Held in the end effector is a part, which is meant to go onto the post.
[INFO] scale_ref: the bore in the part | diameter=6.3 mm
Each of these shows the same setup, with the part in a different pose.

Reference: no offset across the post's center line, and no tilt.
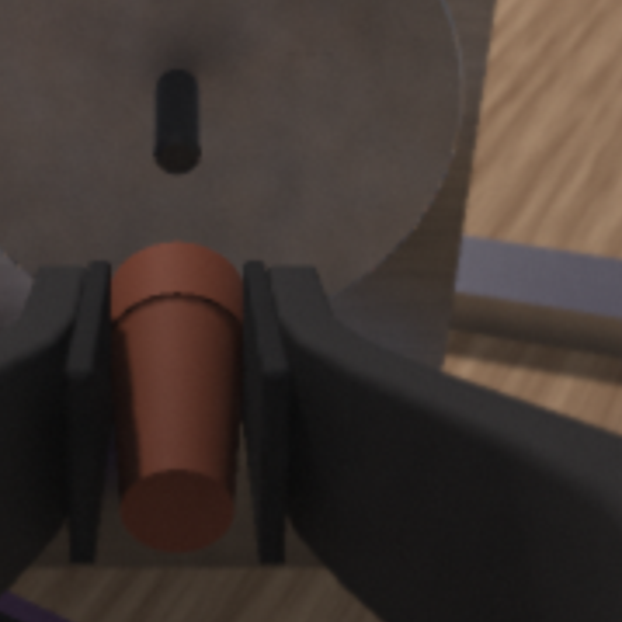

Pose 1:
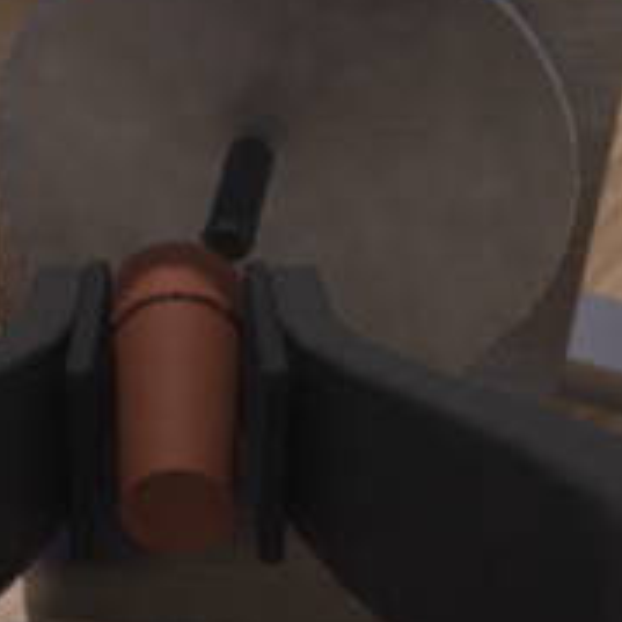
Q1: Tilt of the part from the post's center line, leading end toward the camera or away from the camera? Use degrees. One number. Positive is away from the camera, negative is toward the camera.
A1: 4

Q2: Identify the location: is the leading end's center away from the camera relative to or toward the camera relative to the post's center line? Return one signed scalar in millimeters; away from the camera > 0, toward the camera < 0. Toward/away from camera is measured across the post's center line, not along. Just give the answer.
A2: 1

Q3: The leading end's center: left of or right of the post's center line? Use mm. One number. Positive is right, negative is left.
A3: -4

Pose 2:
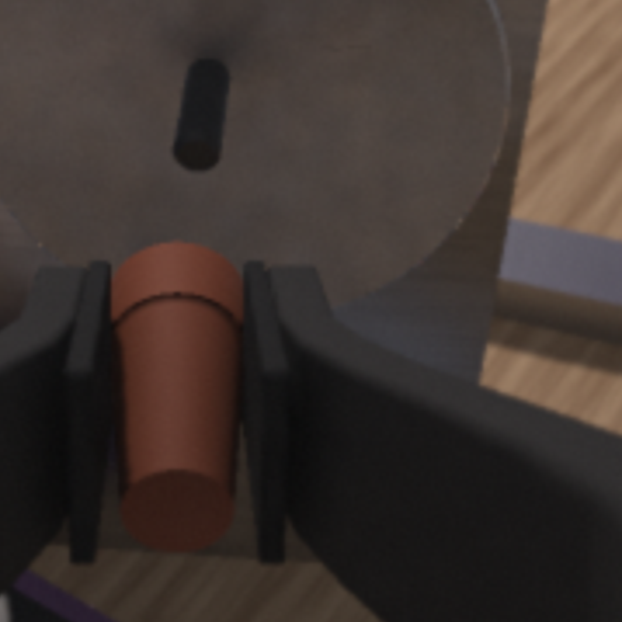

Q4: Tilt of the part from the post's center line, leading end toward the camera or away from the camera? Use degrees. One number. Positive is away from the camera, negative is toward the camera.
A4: 3

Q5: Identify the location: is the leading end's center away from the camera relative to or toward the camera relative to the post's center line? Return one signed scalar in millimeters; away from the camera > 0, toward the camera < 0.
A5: 2

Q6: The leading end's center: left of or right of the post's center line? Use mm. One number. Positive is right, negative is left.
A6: 0

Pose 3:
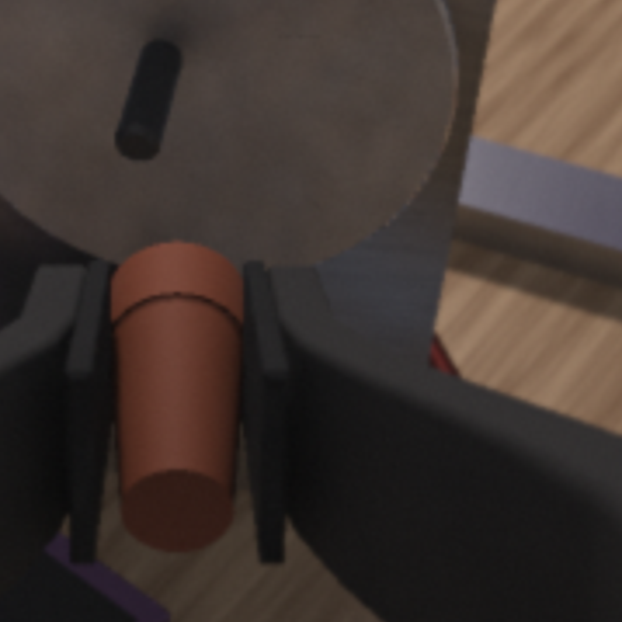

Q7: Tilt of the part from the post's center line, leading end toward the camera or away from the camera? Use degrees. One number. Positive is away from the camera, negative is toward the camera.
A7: 11

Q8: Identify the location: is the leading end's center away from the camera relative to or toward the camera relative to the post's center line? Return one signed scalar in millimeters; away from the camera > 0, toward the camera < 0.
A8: -6

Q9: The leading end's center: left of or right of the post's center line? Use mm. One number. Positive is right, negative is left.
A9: 9

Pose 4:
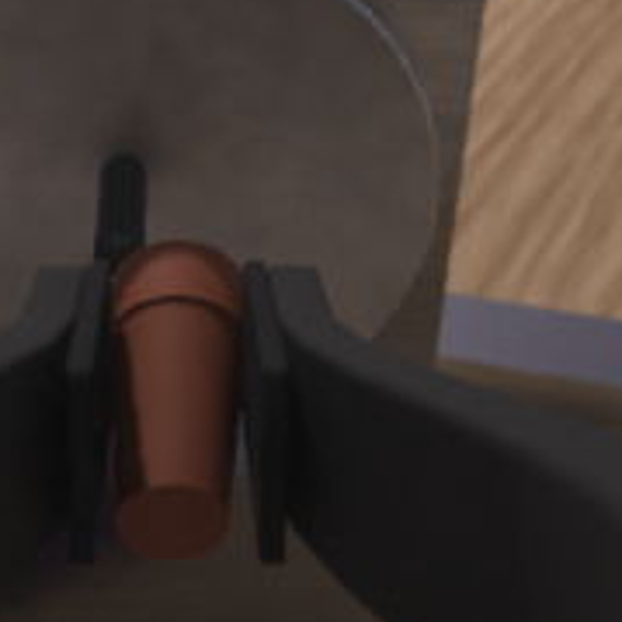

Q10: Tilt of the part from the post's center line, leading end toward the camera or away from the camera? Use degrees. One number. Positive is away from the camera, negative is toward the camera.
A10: -4

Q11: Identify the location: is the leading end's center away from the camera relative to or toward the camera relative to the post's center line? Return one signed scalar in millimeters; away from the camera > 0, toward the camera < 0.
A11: -2

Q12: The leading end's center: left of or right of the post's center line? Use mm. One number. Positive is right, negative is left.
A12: 7

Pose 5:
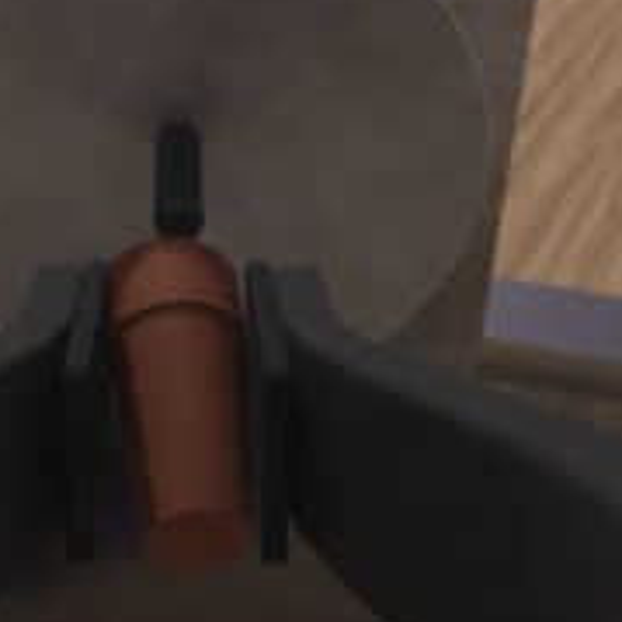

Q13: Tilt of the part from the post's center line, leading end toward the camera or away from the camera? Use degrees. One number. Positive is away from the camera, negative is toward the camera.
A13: -10

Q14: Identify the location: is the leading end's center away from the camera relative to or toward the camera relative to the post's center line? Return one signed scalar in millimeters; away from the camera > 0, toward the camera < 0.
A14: 0

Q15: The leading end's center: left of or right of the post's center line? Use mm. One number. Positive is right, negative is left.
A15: -1

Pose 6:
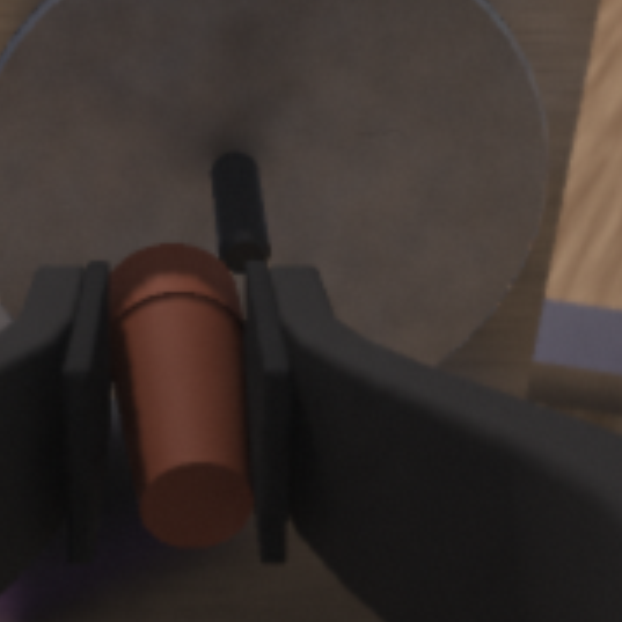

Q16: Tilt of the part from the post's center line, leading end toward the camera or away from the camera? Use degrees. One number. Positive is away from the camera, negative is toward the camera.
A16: 1

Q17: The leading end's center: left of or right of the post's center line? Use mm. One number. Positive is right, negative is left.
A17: -9

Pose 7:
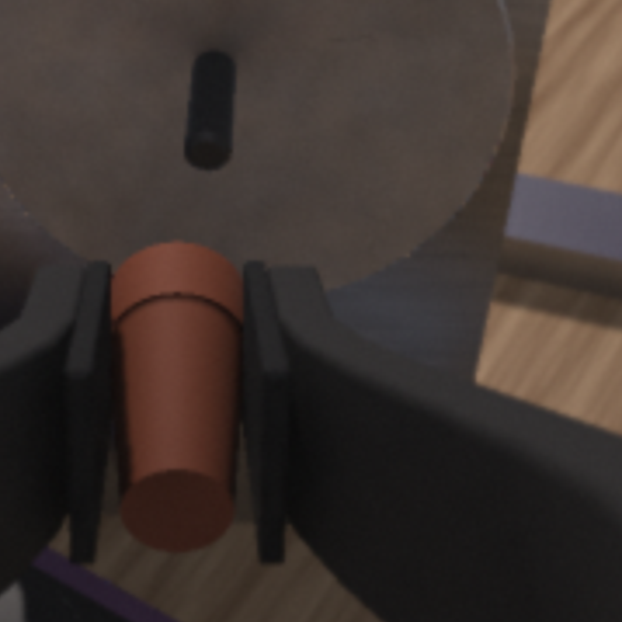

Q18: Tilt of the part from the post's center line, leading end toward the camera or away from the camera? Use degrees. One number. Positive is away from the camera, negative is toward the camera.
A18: 7

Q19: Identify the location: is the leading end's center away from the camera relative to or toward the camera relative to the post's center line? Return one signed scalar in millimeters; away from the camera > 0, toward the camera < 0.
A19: 0

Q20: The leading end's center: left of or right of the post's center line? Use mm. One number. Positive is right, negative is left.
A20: -2
